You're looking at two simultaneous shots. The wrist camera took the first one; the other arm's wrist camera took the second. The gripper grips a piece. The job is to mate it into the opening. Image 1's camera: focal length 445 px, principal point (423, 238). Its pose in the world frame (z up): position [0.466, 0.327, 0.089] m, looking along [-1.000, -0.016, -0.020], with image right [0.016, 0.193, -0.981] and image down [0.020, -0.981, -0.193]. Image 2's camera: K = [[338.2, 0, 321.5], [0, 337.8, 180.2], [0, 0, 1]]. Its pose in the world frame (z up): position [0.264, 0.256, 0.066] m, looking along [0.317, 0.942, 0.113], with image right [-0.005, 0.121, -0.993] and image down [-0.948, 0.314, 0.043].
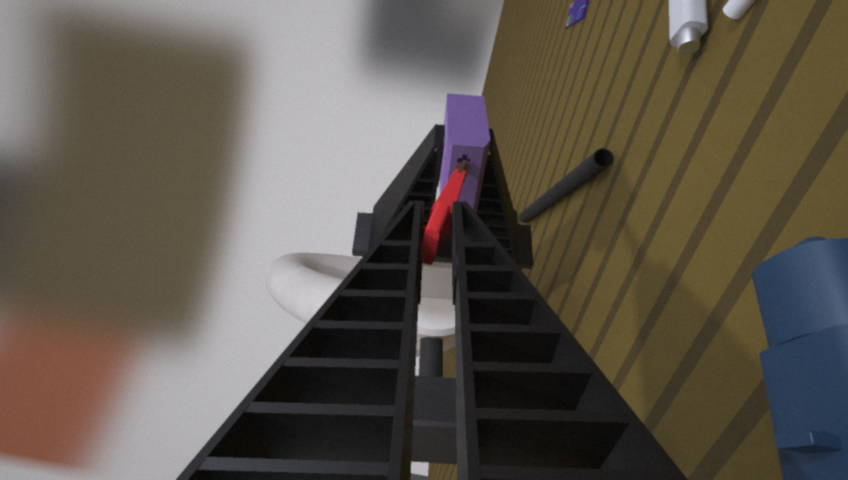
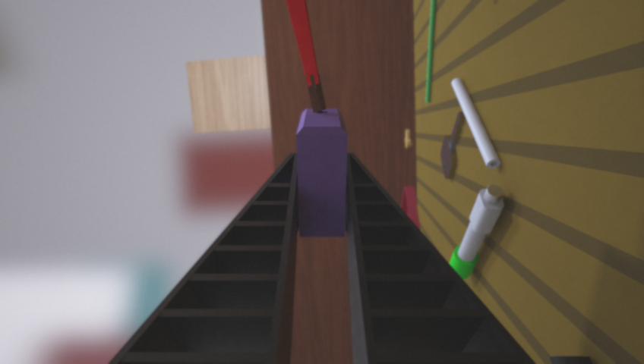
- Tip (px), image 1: (463, 165)
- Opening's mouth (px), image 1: (464, 160)
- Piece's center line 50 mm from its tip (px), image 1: (430, 245)
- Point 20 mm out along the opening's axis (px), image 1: (466, 197)
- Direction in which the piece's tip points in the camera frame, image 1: [0.23, -0.51, 0.83]
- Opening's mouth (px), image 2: (320, 112)
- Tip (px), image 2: (319, 110)
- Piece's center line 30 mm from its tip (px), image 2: (298, 11)
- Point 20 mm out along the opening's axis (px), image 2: (320, 45)
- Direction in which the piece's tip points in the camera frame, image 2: [0.21, 0.95, 0.22]
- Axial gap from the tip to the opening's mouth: 0.7 mm
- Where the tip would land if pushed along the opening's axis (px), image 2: (319, 112)
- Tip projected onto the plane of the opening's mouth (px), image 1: (463, 164)

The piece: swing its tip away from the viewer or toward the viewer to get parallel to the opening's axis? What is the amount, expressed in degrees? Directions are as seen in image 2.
Away, 10°

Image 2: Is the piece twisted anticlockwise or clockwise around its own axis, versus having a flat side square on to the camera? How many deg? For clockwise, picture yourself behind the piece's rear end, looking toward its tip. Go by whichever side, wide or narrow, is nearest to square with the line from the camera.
Can't tell exactly from this view: probably between 20° clockwise and 16° anticlockwise. A closer look or another angle would help.

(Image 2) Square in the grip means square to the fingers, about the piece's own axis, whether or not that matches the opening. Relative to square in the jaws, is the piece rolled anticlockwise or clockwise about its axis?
Clockwise

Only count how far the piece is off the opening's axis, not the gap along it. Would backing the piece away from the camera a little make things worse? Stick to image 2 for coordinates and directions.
No

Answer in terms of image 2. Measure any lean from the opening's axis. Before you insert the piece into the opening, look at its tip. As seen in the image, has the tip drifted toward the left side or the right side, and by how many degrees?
The right side, 12 degrees

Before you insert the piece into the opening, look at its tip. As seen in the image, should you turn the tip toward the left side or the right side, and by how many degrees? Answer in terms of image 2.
The left side, 12 degrees
